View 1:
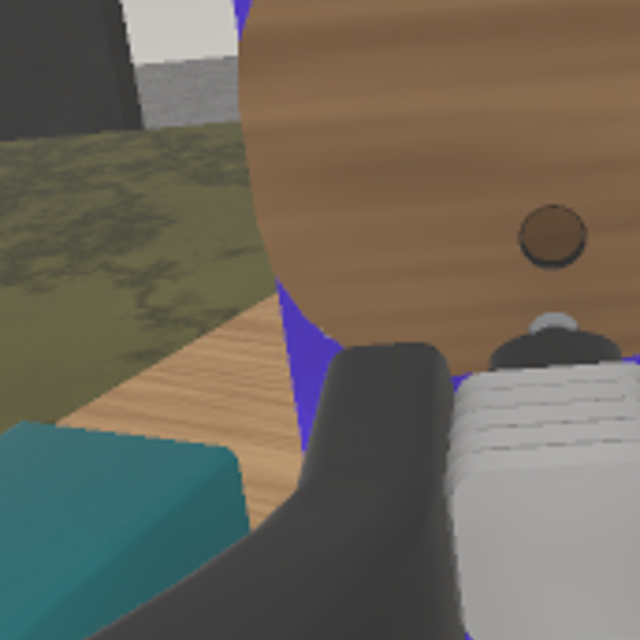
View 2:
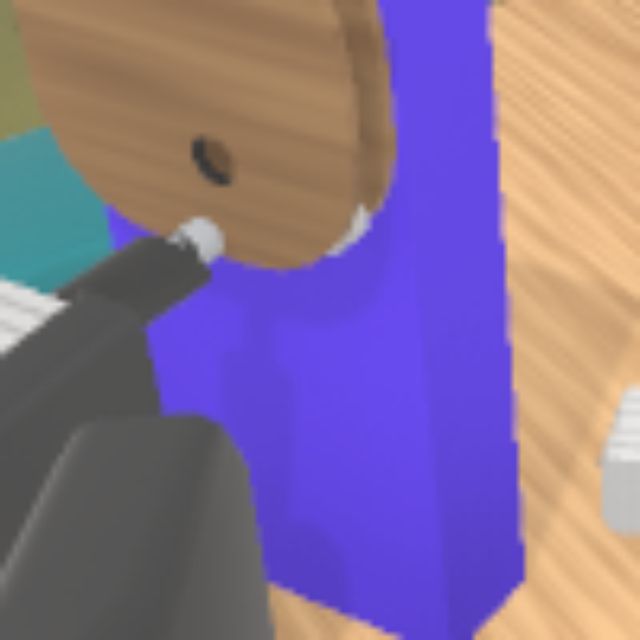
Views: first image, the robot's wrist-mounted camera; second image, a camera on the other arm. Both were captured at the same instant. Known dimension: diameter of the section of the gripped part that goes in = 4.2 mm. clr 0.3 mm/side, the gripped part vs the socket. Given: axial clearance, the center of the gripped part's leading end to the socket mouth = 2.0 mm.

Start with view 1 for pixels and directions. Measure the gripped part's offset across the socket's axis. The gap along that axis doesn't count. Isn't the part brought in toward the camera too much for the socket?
No

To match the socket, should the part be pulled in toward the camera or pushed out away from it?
Pulled in
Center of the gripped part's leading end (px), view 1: (553, 336)
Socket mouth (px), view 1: (552, 237)
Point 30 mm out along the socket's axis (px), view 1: (568, 401)
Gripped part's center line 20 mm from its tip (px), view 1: (559, 440)
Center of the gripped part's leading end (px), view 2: (206, 236)
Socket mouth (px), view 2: (213, 161)
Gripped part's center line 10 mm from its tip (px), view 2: (136, 284)
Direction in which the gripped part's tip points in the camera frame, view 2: [0.57, -0.50, 0.65]
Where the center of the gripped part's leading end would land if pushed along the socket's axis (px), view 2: (220, 226)
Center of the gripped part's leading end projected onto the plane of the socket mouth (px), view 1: (552, 327)

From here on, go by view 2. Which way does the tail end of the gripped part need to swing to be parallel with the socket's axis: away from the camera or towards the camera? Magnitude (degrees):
1° away
